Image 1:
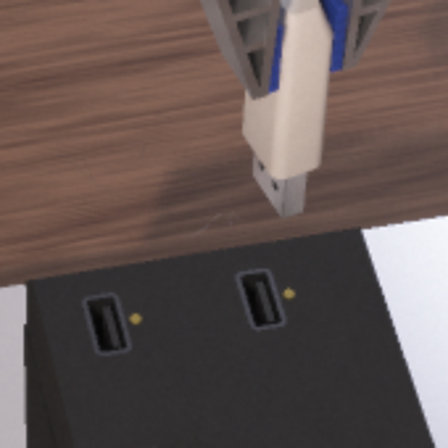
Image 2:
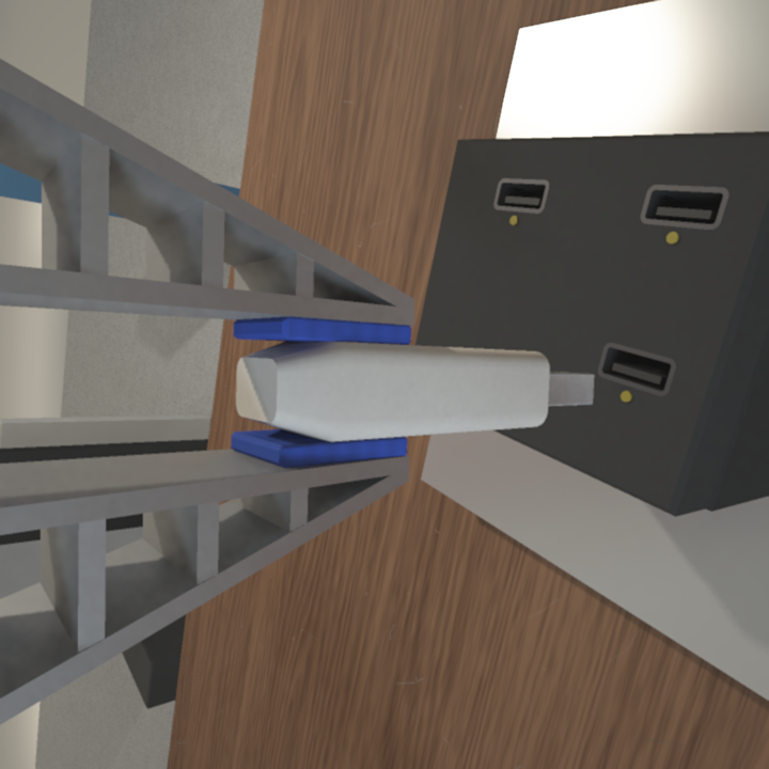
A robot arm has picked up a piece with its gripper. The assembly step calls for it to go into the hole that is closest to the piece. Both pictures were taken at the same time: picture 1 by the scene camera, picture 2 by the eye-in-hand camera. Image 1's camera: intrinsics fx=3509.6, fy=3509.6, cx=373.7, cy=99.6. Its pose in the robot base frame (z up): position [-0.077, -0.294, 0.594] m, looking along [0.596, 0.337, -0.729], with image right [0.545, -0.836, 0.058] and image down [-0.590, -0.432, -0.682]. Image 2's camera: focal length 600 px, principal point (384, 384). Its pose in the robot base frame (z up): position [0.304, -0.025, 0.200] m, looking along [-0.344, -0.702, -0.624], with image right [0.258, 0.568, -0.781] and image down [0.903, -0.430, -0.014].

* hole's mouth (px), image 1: (260, 299)
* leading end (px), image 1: (277, 193)
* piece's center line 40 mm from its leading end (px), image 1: (290, 38)
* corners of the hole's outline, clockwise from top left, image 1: (239, 275), (266, 271), (282, 322), (255, 327)
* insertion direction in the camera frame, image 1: [-0.06, 0.68, 0.73]
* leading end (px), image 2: (559, 386)
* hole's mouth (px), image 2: (635, 368)
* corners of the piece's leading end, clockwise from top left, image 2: (528, 370), (595, 373), (593, 404), (527, 398)
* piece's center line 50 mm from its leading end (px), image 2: (262, 388)
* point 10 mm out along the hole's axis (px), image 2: (604, 366)
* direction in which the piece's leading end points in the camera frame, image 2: [0.78, 0.00, 0.62]
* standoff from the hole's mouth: 26 mm
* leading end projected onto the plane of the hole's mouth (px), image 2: (645, 388)
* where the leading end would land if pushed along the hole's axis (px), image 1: (272, 285)
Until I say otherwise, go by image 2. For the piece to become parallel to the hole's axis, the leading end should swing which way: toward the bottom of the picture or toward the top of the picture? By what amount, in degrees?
down, 1°
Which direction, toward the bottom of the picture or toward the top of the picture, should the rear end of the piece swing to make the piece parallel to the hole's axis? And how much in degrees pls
up, 1°
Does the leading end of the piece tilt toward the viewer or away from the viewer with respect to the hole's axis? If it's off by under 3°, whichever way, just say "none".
none
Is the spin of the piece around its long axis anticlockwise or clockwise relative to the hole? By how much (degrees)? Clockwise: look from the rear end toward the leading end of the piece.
anticlockwise, 13°
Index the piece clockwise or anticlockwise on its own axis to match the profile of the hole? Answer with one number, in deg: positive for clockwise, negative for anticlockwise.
13
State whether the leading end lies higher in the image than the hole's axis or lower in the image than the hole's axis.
lower
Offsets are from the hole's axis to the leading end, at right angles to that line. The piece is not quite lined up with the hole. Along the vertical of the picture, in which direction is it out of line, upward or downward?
Downward
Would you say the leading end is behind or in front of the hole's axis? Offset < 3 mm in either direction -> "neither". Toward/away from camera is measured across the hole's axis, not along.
neither
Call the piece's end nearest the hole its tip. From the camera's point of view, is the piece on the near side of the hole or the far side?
The near side.
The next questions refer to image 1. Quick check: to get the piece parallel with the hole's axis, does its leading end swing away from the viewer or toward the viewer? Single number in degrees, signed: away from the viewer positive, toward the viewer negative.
0
